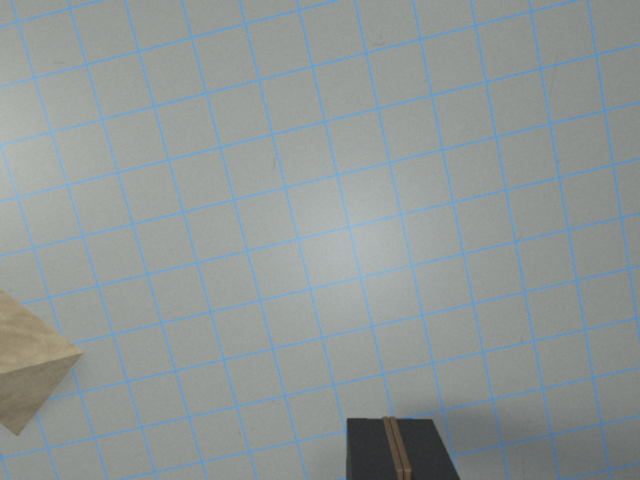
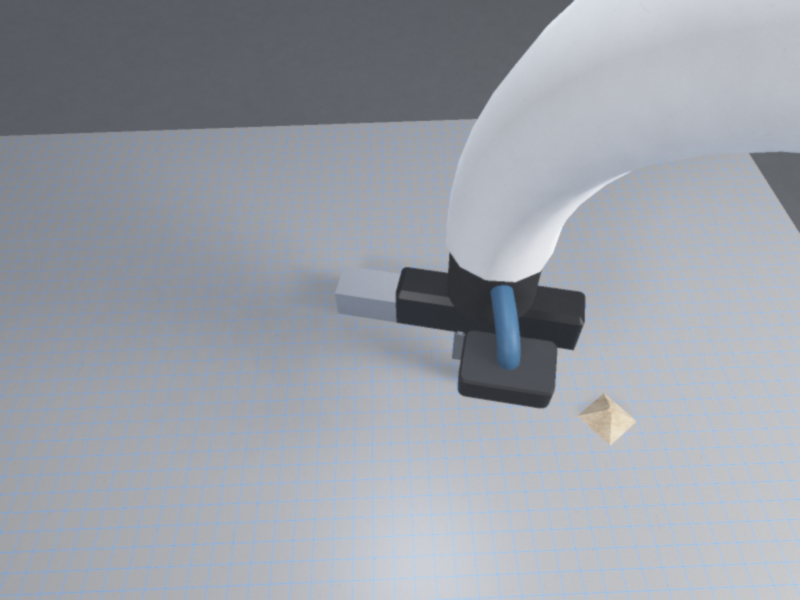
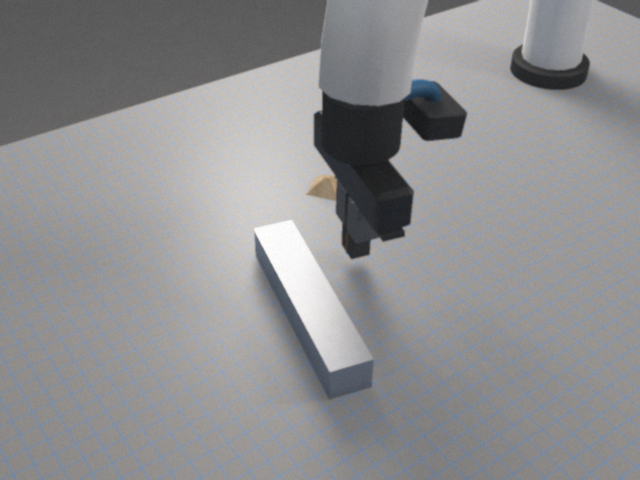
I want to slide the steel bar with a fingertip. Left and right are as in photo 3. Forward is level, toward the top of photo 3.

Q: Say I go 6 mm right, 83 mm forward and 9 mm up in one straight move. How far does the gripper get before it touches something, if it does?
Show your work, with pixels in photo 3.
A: Path of the gripper's tip: (355, 250) to (359, 185)
Height above the table: 12 mm to 21 mm
Nothing is in the way.
Answer: All the way
